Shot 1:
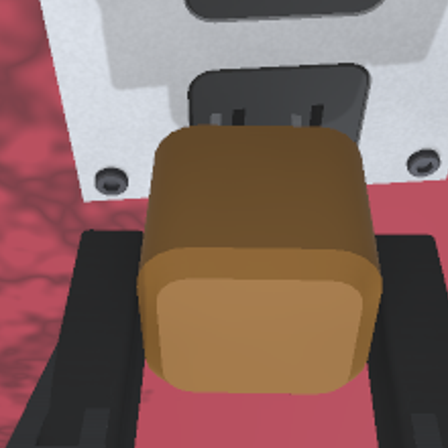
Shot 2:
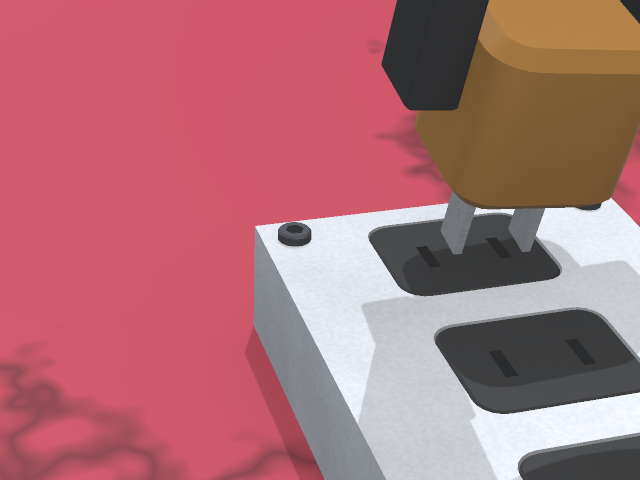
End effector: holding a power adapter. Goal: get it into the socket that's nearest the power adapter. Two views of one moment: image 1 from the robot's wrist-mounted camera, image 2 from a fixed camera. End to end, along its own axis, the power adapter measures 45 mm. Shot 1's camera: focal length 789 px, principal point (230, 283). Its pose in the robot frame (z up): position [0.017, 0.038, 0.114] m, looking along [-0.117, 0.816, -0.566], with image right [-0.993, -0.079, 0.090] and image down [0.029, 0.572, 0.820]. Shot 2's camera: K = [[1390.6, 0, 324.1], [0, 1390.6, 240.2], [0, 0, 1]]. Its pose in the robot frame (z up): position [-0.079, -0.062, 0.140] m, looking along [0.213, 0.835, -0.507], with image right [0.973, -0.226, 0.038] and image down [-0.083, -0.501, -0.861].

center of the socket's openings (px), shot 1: (277, 122)

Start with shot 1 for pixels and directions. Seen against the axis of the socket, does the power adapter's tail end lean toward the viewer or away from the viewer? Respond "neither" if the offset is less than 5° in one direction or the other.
toward

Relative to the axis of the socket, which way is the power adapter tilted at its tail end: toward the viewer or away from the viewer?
toward
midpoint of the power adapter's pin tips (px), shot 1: (255, 129)
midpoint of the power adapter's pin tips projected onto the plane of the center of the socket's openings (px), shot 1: (254, 123)
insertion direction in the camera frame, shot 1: [-0.09, -0.82, 0.57]
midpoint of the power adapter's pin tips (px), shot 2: (484, 242)

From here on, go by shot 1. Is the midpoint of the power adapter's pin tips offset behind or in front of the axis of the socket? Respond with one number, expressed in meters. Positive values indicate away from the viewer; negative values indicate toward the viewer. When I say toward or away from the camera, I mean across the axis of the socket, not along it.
-0.001
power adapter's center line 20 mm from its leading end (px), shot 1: (256, 210)
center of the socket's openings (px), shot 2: (463, 252)

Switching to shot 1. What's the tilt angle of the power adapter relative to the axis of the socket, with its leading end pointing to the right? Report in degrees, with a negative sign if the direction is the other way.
5
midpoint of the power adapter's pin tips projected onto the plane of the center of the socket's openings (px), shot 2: (483, 249)
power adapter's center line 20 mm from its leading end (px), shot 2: (516, 145)
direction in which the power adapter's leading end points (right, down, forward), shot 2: [-0.19, 0.78, 0.60]
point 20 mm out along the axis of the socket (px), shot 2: (474, 145)
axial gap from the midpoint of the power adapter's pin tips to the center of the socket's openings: 0.001 m
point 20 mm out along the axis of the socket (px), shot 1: (293, 216)
